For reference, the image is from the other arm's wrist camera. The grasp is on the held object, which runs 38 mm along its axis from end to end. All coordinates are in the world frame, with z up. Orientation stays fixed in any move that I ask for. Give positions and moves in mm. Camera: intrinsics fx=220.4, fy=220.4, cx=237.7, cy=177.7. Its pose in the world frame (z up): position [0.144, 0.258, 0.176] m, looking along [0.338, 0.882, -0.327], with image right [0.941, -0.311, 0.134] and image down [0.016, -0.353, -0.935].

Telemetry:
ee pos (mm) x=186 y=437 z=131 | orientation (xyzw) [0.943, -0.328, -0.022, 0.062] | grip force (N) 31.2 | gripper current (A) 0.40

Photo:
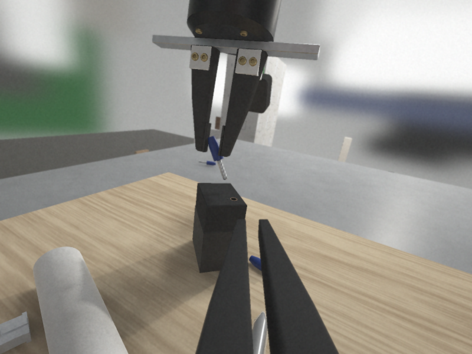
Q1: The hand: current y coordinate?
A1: 437
